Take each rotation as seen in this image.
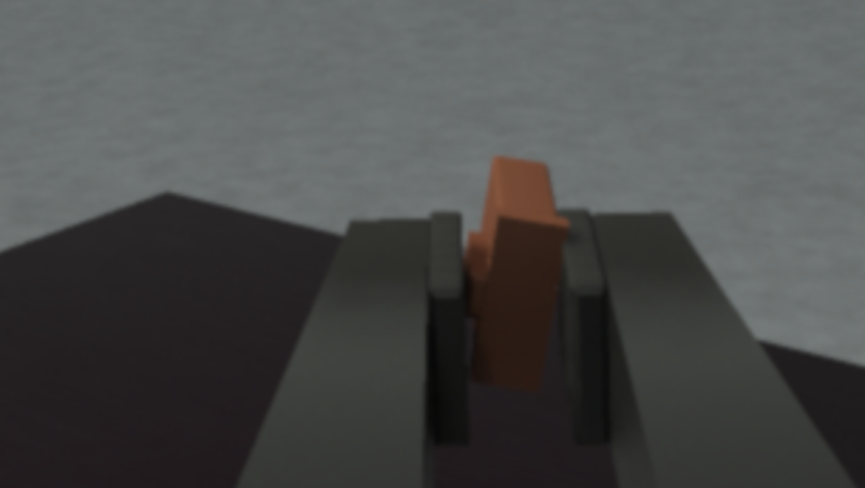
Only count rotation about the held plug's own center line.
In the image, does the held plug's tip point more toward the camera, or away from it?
Away

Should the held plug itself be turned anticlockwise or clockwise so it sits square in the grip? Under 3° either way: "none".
Anticlockwise
